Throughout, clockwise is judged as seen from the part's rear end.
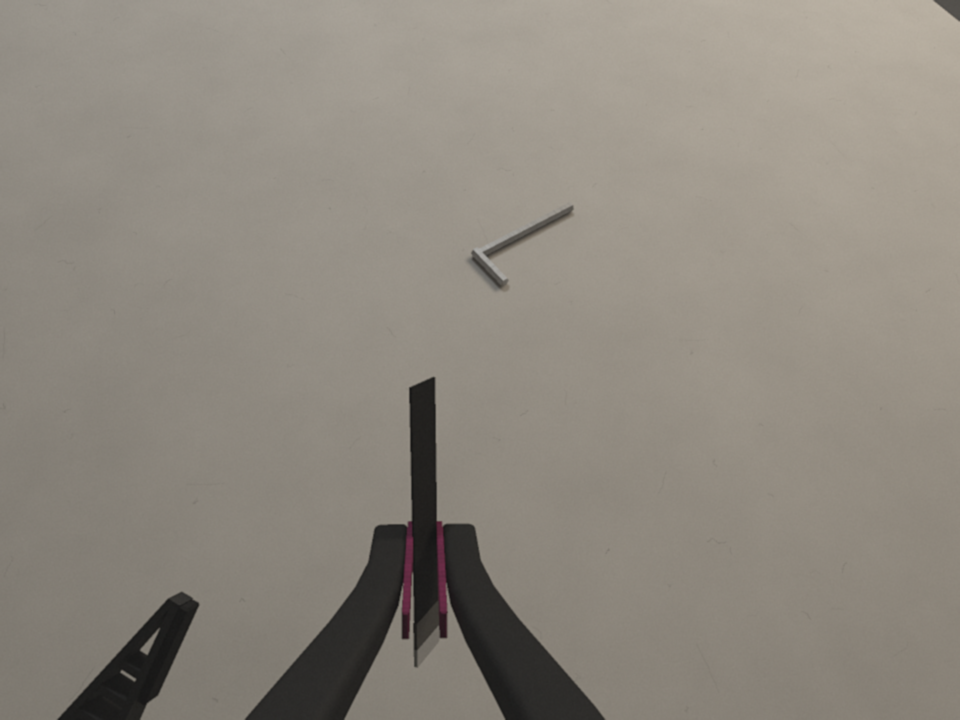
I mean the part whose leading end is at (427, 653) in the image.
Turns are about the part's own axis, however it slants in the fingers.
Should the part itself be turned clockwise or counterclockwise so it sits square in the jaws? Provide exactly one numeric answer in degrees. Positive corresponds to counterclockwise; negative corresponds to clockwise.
27
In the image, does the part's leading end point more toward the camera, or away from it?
away
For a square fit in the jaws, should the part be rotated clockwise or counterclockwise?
counterclockwise
